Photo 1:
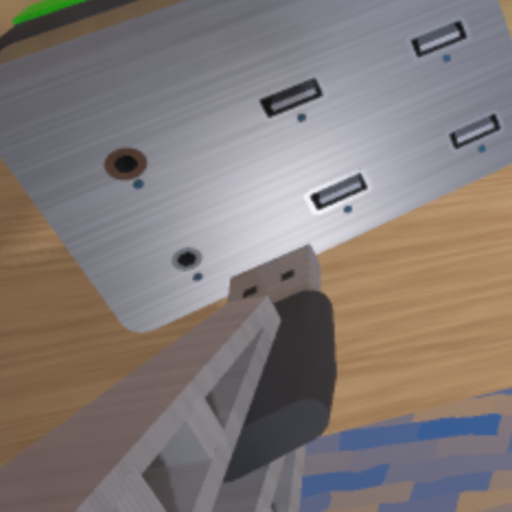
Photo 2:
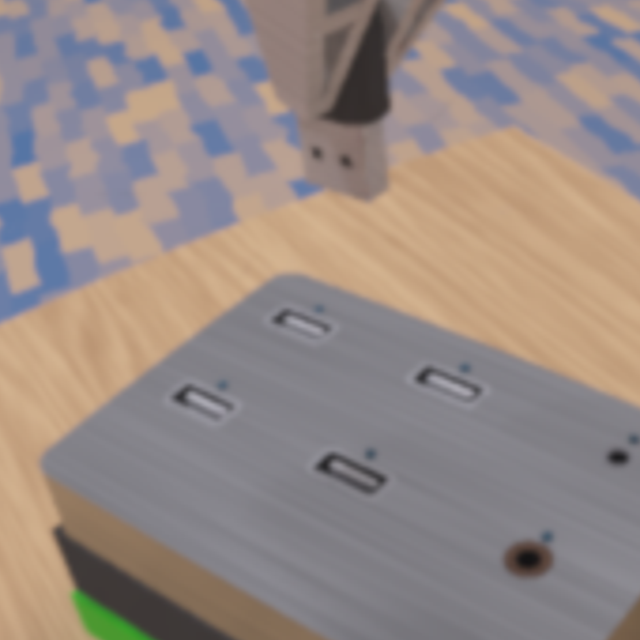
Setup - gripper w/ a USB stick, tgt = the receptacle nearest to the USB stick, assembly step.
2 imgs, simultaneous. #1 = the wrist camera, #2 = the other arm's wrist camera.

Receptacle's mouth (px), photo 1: [291, 97]
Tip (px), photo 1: [276, 269]
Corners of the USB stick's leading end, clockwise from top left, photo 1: [229, 276], [310, 241], [320, 263], [241, 298]
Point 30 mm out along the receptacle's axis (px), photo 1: [285, 167]
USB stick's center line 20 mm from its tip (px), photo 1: [270, 370]
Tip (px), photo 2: [347, 186]
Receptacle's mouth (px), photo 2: [350, 473]
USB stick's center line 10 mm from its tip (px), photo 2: [339, 122]
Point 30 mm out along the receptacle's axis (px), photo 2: [330, 326]
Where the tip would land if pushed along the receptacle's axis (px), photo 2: [377, 462]
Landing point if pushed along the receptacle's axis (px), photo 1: [290, 118]
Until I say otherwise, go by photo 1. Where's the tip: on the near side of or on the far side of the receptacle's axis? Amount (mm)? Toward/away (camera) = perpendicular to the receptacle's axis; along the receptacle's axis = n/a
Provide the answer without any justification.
Far side, 5.0 mm
